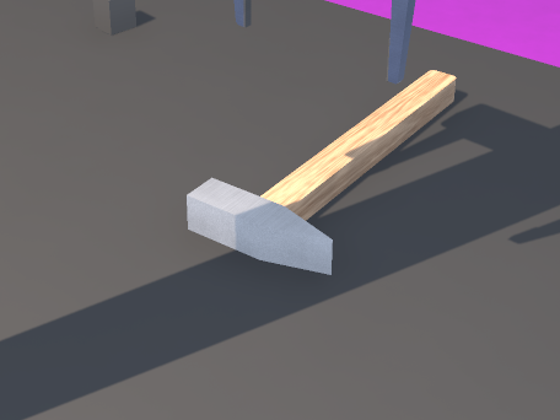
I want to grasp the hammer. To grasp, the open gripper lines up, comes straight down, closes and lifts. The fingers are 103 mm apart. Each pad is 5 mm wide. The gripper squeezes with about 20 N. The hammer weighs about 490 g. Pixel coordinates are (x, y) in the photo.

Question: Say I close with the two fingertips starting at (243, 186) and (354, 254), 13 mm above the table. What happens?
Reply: It's held firmly, and lifts cleanly.
